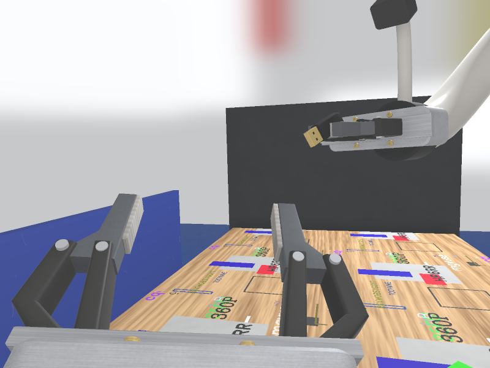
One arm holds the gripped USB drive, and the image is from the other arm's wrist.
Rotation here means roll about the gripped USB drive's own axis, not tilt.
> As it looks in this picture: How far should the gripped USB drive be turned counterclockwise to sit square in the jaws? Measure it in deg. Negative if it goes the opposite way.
-14

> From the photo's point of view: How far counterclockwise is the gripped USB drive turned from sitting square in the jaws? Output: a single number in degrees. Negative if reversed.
14

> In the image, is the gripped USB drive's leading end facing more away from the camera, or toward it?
Toward

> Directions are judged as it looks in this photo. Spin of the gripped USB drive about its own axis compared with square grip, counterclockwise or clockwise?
Counterclockwise
